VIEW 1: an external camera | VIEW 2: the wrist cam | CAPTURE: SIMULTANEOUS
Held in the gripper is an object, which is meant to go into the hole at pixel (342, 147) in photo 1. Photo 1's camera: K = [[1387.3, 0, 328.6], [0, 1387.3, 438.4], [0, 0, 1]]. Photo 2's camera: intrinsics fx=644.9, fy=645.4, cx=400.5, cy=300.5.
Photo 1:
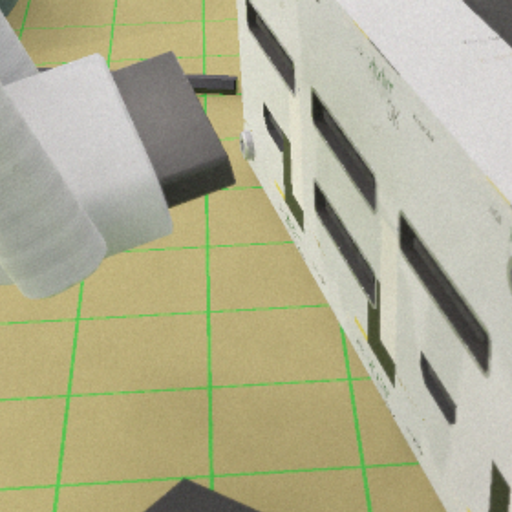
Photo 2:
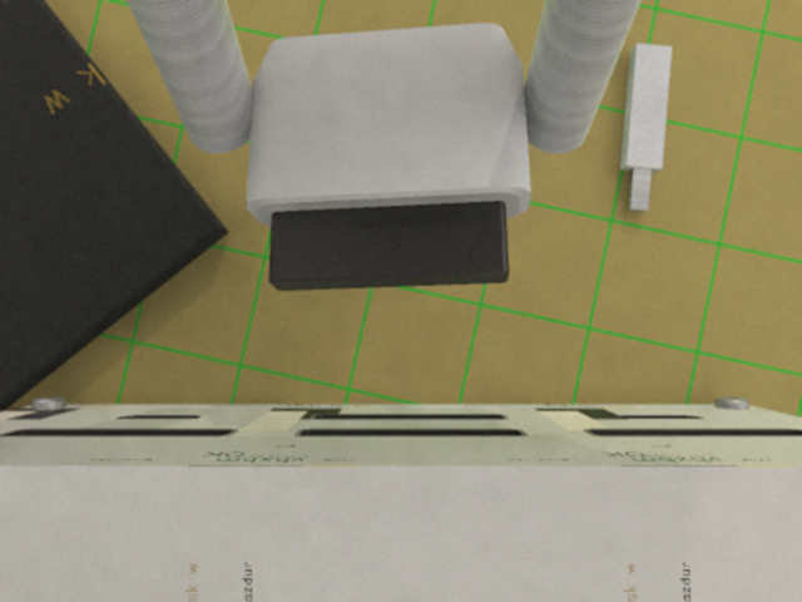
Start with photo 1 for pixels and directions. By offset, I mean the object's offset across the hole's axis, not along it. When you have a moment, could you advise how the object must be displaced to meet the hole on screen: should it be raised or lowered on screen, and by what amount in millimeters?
Lowered, 7.8 mm
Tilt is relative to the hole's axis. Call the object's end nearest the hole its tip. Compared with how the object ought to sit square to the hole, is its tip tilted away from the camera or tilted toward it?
Toward it
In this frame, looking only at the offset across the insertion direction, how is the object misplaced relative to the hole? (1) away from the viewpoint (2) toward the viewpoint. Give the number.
2
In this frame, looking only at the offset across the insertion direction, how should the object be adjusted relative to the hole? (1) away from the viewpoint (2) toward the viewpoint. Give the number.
1
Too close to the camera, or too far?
Too close.
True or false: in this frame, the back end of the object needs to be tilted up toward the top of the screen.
True
